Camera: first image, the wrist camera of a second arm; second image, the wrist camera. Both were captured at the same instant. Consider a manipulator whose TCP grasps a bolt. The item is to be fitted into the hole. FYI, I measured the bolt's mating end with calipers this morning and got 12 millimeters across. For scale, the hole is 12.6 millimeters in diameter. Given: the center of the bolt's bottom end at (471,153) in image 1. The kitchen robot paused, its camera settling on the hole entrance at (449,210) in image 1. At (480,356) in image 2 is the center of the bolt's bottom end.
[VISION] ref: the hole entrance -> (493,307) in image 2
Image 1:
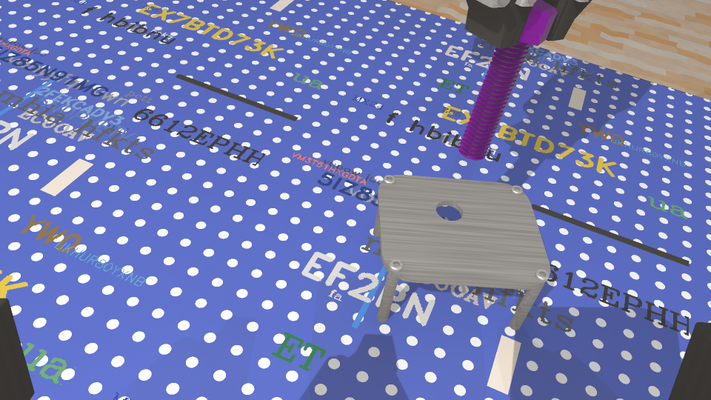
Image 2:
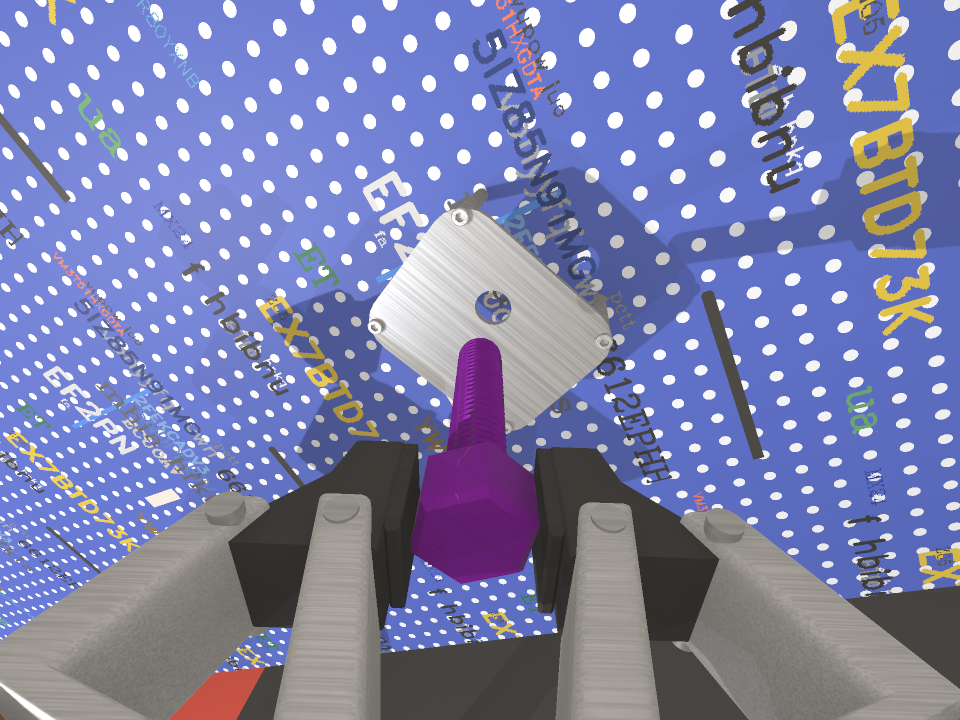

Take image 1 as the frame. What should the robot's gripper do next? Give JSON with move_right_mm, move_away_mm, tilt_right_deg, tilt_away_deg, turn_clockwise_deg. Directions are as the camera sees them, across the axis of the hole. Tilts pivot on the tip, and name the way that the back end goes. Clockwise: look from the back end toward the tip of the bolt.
{"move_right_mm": -1.0, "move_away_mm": -1.4, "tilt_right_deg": -3, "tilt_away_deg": -9, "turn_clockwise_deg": 0}
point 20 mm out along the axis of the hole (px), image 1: (460,178)
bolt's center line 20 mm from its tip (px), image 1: (487,111)
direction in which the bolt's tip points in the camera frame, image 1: [-0.21, 0.79, 0.58]
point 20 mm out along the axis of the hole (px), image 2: (482,333)
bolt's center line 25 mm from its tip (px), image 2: (478,404)
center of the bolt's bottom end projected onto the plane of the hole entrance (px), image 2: (497,308)
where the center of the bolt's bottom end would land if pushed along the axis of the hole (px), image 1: (452,209)
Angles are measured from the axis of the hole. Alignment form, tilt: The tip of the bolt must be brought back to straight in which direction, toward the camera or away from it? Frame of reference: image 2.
The tip must be brought back 6° toward the camera.
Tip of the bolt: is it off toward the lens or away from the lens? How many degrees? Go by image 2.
Away from the lens, 6°
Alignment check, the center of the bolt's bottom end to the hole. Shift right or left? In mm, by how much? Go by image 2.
2 mm left
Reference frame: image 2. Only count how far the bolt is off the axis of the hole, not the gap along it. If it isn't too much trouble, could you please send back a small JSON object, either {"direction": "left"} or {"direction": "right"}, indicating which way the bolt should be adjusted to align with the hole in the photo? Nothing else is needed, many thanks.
{"direction": "left"}
